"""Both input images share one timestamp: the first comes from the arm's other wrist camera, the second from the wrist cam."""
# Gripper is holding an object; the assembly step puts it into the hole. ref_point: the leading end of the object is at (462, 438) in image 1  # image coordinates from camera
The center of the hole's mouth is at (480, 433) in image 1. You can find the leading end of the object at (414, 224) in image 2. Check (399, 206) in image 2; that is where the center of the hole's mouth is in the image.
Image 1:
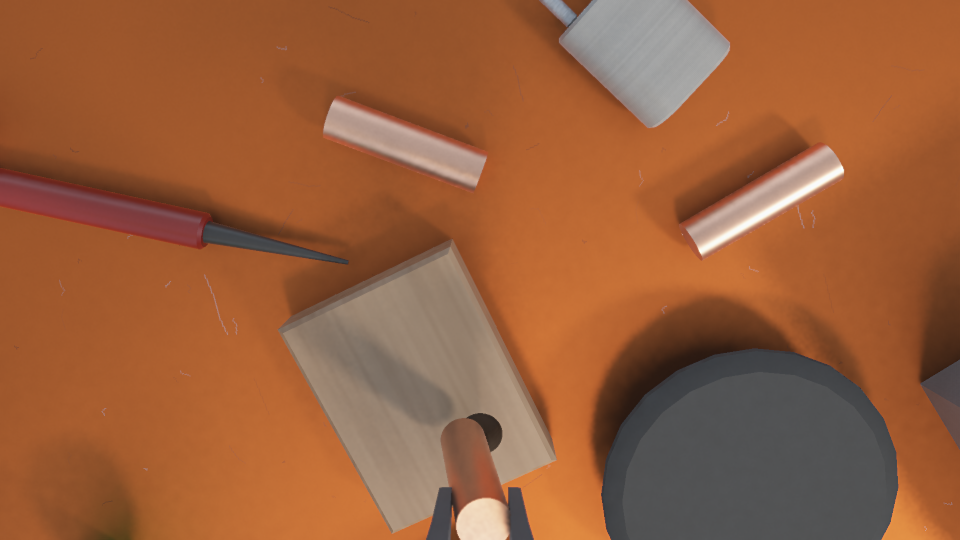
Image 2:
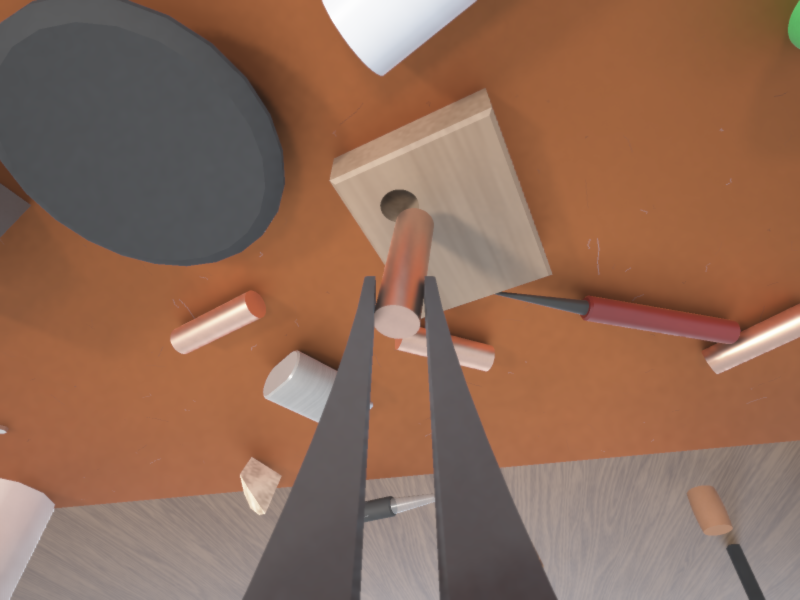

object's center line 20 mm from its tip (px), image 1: (470, 469)
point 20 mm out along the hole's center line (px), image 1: (480, 462)
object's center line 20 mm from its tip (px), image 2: (408, 260)
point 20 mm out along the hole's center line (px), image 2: (399, 239)
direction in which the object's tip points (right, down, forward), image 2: [0.13, -0.68, 0.72]
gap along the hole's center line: 8 mm
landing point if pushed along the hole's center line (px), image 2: (414, 211)
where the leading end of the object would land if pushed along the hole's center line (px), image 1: (463, 427)
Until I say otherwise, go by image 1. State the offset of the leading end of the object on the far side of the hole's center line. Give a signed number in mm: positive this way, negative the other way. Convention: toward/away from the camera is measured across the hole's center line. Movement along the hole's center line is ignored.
-2
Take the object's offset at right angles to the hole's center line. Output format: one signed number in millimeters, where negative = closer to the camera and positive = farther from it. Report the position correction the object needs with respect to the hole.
2
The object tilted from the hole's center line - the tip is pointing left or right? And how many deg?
left, 7 degrees
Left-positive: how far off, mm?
5 mm
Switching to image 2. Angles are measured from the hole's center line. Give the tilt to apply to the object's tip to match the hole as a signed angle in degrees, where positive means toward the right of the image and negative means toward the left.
-7°
